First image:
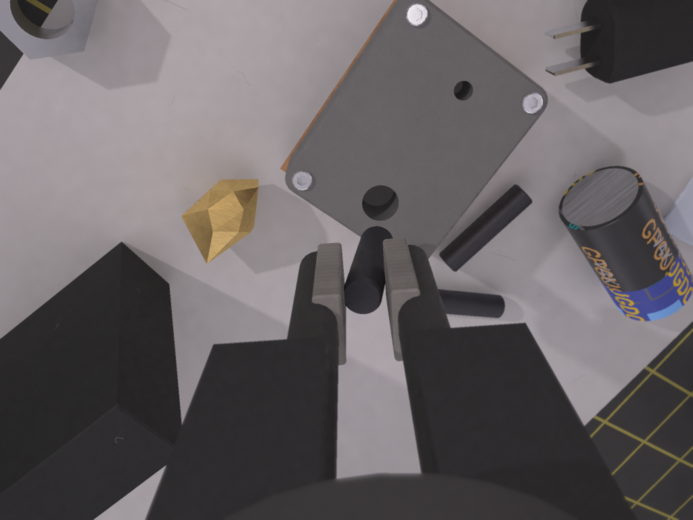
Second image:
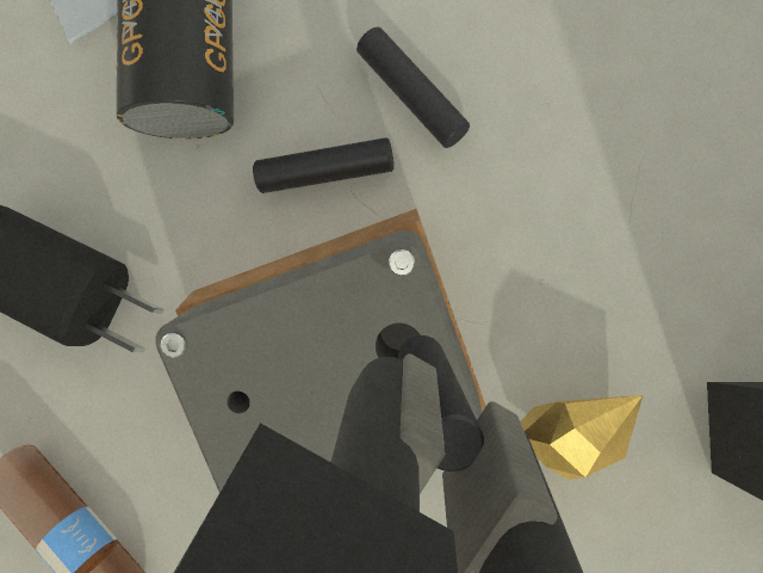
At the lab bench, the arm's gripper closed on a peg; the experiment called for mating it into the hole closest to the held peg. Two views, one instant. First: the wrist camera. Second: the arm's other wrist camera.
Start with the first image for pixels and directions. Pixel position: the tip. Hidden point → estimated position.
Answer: [377, 241]

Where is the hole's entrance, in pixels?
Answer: [380, 203]

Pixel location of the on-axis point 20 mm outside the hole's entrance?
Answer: [385, 220]

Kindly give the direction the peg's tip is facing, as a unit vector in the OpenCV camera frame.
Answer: [0.13, -0.36, 0.92]

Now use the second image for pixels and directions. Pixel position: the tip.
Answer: [420, 356]

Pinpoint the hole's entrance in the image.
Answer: [399, 346]

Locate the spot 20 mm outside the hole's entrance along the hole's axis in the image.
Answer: [396, 370]

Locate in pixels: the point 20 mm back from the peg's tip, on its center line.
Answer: [434, 392]

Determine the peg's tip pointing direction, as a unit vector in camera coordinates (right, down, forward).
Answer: [-0.08, -0.25, 0.97]

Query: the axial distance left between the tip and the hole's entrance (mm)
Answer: 21.2

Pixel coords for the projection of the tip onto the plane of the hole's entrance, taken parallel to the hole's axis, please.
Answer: [421, 332]

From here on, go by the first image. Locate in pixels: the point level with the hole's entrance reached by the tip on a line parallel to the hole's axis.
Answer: [372, 220]

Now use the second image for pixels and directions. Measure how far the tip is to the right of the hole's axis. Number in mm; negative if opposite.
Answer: +5.4

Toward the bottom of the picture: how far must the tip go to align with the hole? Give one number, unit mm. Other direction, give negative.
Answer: +3.6

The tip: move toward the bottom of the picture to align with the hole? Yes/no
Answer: Yes

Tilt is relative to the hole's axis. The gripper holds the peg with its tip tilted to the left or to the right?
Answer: The tip is tilted to the left.
